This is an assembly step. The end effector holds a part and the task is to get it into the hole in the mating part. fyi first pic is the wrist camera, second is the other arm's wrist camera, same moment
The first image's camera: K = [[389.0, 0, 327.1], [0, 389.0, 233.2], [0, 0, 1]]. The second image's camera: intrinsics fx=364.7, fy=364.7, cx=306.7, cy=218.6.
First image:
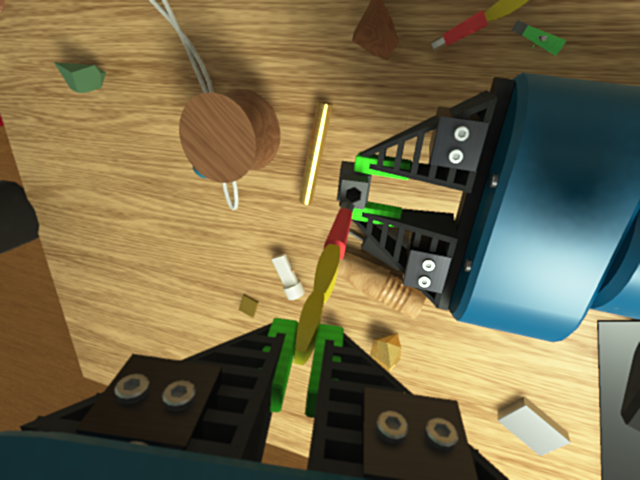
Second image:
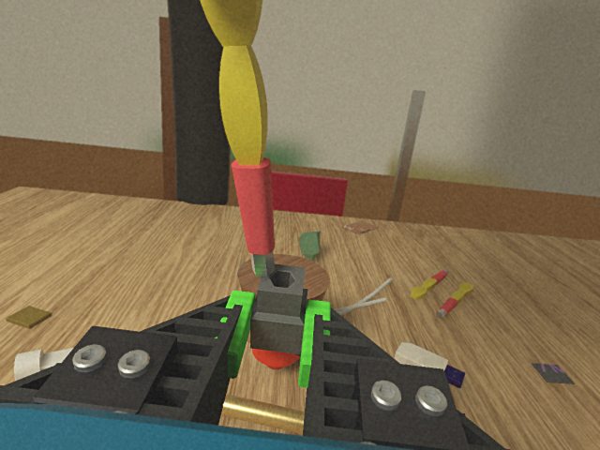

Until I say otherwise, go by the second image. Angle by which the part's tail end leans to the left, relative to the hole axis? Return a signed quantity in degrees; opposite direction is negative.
7
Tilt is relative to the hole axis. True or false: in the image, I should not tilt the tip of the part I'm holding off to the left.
False
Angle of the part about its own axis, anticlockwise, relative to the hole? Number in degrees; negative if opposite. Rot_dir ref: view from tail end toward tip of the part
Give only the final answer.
-3
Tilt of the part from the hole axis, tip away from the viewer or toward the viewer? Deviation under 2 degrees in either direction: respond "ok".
Toward
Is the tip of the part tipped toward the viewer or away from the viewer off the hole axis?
Toward
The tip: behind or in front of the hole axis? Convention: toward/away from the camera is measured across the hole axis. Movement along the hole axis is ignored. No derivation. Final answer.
Behind
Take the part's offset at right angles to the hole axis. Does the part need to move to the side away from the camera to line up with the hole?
No
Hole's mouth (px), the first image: (353, 195)
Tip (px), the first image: (347, 207)
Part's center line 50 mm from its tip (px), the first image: (322, 286)
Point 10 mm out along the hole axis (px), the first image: (352, 204)
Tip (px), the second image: (263, 270)
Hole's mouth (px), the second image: (282, 278)
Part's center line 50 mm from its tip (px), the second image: (240, 71)
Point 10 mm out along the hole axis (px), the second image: (284, 249)
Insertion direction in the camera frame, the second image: [-0.09, 0.81, 0.58]
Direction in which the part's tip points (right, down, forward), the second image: [0.04, 0.87, 0.49]
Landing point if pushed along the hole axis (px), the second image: (263, 272)
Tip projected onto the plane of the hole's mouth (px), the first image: (347, 206)
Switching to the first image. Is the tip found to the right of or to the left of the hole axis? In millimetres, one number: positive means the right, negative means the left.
-1.7
